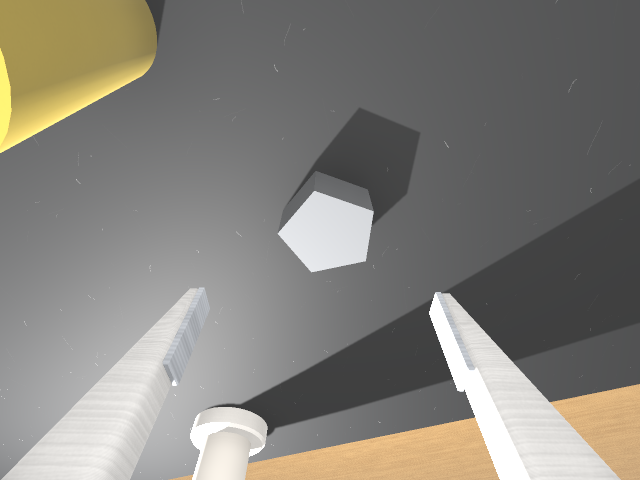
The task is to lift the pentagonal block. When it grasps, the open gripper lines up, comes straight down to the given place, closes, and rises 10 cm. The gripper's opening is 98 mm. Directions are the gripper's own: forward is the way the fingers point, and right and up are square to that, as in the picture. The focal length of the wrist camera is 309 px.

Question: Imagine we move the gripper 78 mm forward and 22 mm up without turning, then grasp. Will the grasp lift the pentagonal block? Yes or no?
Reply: No

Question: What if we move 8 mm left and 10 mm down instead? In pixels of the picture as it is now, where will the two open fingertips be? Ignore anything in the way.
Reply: (193, 313) and (409, 317)

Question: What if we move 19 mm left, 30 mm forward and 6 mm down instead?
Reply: (192, 265) and (377, 268)
